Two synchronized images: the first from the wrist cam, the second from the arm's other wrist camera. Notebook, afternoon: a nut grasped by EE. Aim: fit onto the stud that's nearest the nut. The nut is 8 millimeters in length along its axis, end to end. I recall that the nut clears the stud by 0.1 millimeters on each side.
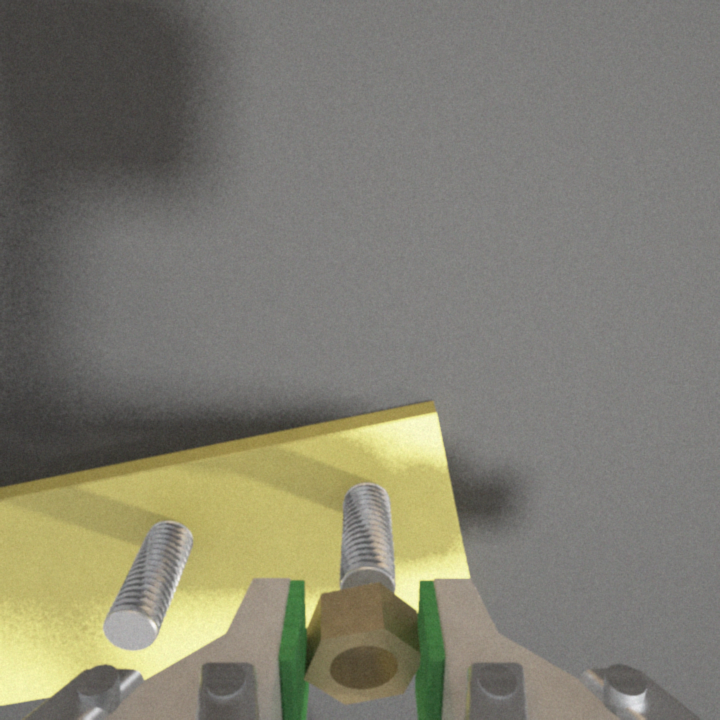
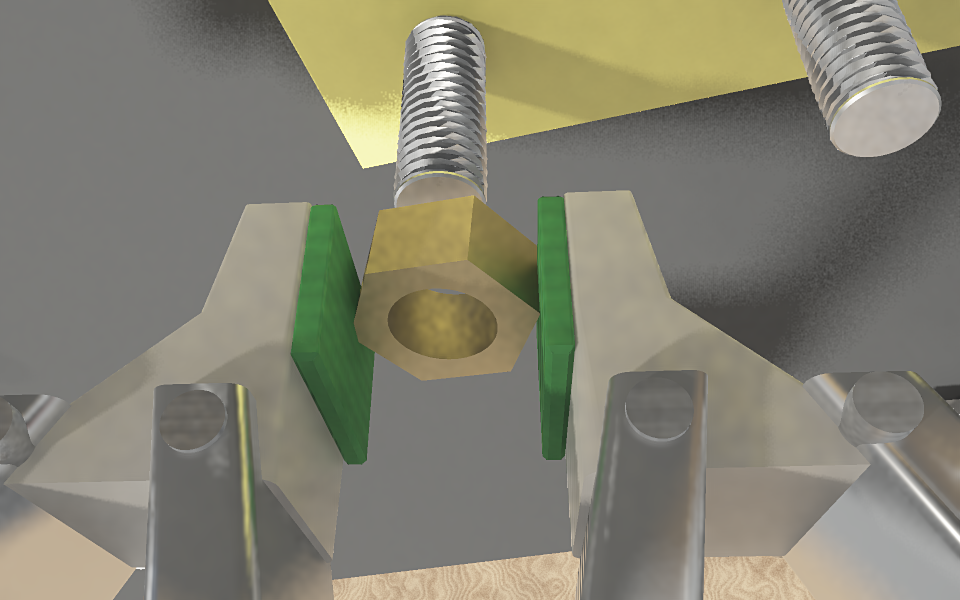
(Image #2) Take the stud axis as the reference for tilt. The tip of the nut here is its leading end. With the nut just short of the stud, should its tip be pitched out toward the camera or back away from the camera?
Out toward the camera
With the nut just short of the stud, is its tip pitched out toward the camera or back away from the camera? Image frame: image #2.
Back away from the camera
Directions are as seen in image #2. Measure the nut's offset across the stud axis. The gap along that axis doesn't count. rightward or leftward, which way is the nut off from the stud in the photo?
rightward
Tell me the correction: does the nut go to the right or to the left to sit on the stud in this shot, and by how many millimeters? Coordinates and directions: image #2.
To the left, 1.2 millimeters
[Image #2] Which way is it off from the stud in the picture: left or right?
Right
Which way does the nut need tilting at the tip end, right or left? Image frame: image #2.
Left
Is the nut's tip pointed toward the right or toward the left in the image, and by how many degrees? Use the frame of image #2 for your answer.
Toward the right, 4°
